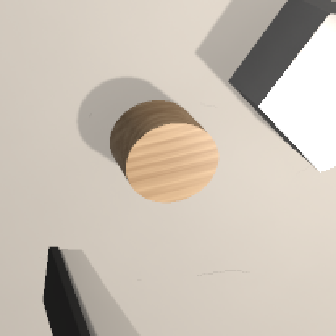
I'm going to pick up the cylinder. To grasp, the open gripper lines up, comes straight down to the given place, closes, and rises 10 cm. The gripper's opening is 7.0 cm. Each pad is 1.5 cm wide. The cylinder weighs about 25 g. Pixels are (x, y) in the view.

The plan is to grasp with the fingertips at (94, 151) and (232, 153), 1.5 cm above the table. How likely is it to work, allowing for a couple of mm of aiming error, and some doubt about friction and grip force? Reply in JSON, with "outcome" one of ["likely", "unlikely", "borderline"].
{"outcome": "likely"}
